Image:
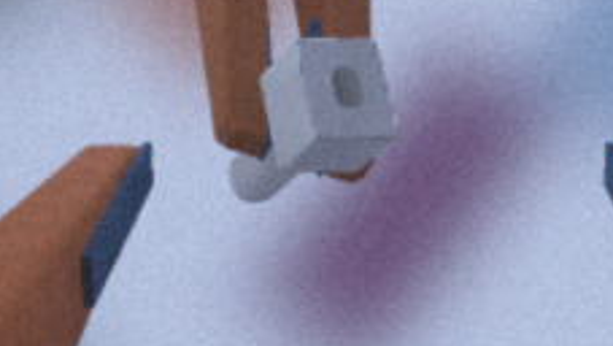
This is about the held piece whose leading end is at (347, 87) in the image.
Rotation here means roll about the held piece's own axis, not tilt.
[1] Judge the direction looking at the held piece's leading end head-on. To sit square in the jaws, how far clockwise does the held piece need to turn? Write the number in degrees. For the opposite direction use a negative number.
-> +18

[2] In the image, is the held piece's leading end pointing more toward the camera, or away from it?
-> toward
